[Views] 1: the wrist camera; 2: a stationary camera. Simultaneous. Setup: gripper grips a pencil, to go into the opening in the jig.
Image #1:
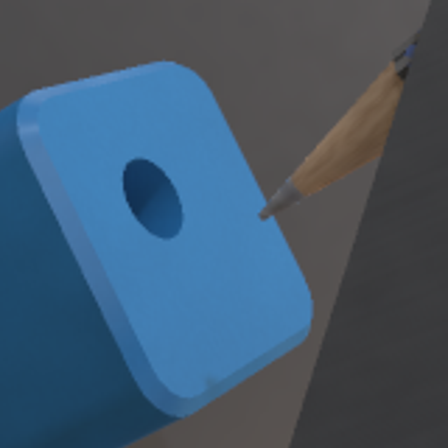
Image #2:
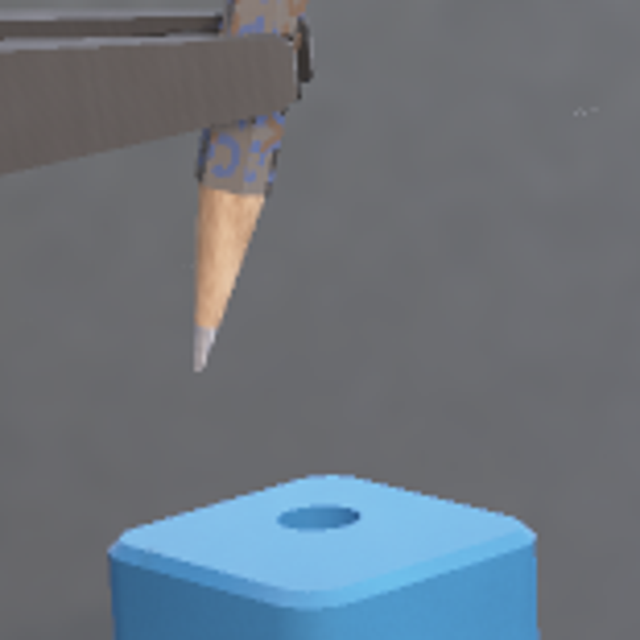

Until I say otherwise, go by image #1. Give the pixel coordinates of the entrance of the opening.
(153, 198)

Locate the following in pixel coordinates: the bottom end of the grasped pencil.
(261, 217)

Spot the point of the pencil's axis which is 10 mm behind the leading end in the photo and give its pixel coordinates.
(338, 154)

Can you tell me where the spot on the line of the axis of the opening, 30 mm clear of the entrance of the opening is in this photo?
(377, 74)

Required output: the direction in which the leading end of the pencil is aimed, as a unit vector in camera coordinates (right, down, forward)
[-0.76, 0.63, 0.16]

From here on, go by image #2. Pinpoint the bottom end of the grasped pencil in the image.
(198, 370)

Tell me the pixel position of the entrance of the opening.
(318, 518)

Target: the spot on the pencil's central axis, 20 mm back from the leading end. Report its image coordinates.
(231, 190)

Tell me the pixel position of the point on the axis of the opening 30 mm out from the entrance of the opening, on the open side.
(304, 248)

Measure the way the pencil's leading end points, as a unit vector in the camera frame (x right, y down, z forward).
[-0.20, 0.89, 0.41]

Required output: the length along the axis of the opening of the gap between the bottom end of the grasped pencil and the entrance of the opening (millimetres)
17

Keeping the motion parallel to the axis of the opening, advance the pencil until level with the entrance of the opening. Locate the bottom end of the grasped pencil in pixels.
(207, 516)

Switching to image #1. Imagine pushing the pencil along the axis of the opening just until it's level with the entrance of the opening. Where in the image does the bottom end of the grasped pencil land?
(132, 285)

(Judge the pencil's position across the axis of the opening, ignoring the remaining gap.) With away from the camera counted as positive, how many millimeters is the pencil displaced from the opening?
-11 mm

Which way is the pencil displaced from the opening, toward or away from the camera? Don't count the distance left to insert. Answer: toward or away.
toward

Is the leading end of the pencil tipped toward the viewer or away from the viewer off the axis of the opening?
toward

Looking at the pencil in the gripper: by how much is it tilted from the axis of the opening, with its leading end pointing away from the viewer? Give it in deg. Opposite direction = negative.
-9

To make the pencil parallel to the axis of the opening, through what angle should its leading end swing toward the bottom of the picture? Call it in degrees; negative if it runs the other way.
-10
